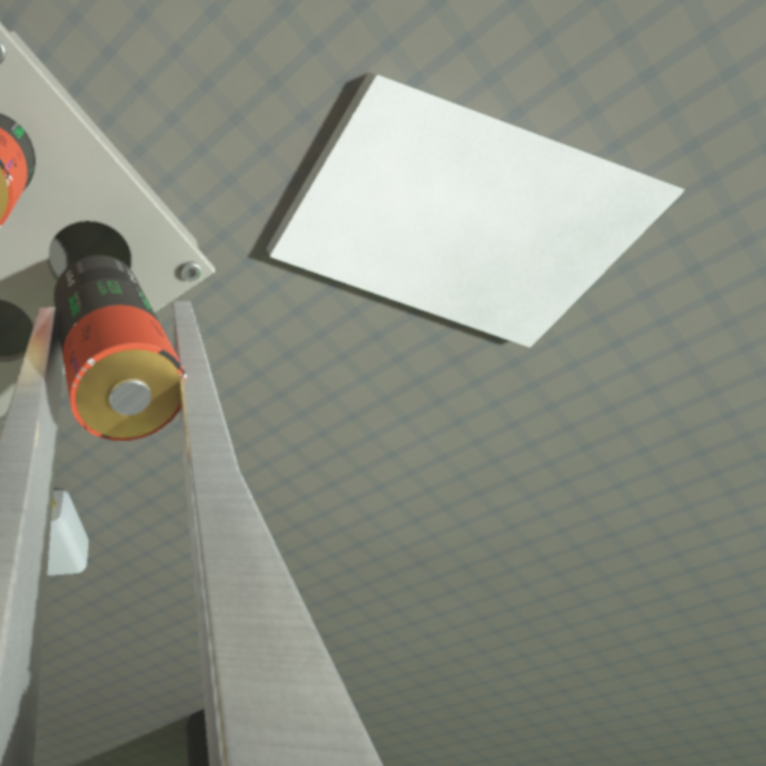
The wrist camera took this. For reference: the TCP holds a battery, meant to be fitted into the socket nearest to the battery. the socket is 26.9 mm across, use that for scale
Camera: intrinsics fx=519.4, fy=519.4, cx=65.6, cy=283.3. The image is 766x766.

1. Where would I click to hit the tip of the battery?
x=96, y=294
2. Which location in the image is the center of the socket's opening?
x=89, y=260
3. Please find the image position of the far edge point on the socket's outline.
x=83, y=296
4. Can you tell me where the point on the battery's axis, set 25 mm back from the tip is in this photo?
x=110, y=336
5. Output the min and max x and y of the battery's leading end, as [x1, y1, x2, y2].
[53, 255, 138, 331]
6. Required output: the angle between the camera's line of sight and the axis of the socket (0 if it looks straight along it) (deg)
27
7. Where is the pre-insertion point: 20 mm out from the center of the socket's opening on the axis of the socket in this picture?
x=83, y=291
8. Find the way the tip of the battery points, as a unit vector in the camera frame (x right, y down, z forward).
[-0.09, -0.42, 0.90]
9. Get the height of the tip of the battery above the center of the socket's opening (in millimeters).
10.8
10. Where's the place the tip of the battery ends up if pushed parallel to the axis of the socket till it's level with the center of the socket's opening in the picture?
x=98, y=277
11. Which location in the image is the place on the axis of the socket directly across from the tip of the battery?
x=86, y=276
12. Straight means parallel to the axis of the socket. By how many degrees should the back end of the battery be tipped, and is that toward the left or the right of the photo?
11°, toward the left.
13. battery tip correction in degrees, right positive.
11
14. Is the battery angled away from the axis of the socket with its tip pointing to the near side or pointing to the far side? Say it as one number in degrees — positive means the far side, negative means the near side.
5
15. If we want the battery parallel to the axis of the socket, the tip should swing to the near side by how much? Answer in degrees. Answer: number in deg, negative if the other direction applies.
5
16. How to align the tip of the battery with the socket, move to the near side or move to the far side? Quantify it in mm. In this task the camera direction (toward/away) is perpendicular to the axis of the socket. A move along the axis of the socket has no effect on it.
5.7 mm to the near side
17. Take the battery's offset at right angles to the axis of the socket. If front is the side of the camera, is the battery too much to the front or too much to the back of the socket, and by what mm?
Too much to the back, 5.7 mm.
